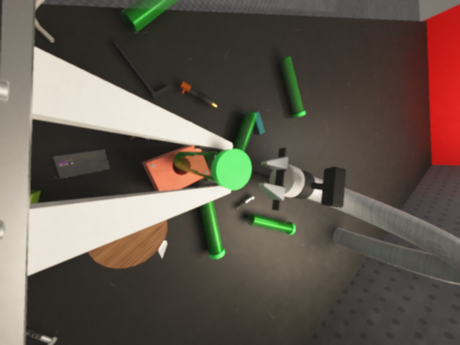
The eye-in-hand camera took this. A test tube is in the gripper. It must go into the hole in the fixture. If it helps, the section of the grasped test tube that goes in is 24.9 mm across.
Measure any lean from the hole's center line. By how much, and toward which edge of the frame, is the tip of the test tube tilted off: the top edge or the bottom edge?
2° toward the top edge

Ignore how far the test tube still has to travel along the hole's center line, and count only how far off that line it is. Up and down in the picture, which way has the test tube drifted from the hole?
Up
